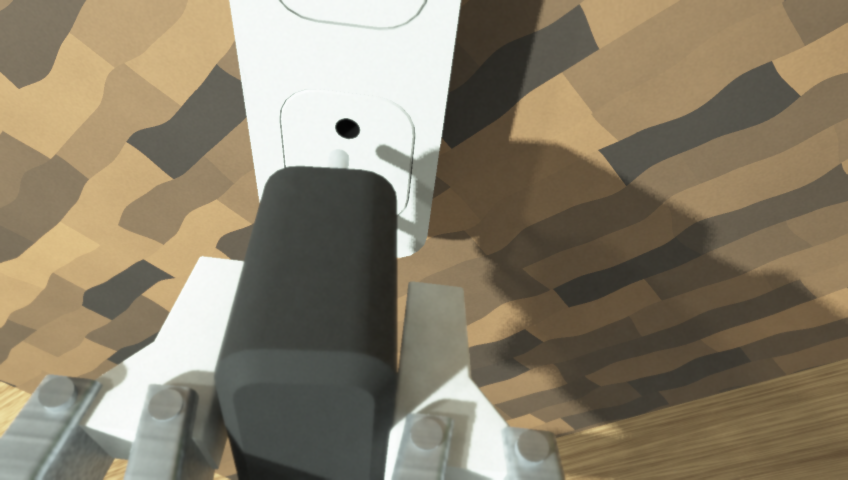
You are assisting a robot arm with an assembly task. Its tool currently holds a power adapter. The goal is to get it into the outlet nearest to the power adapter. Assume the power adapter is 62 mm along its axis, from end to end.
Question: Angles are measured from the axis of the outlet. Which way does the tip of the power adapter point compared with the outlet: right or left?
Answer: Left
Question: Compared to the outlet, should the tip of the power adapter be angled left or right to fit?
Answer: Right.
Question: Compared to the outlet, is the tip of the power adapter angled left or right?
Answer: Left.
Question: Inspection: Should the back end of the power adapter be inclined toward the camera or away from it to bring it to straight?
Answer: The back end should be inclined 6° away from the camera.
